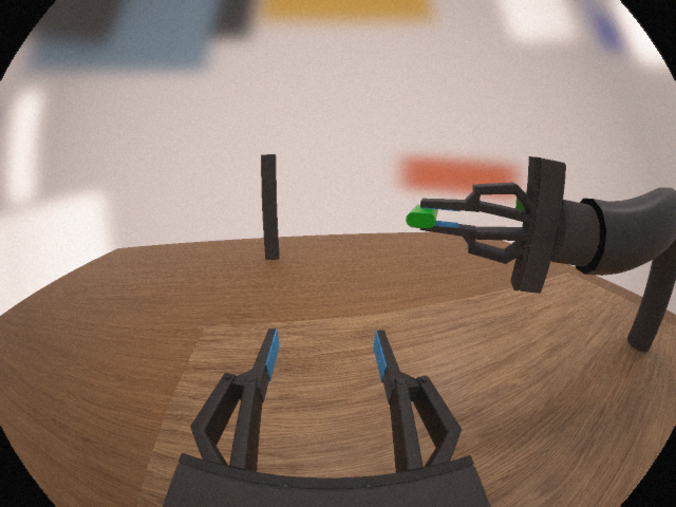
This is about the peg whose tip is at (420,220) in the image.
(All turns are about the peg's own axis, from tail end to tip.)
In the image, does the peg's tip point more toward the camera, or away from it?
toward
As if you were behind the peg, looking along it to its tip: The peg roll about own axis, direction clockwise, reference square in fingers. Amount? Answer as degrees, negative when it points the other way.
+3
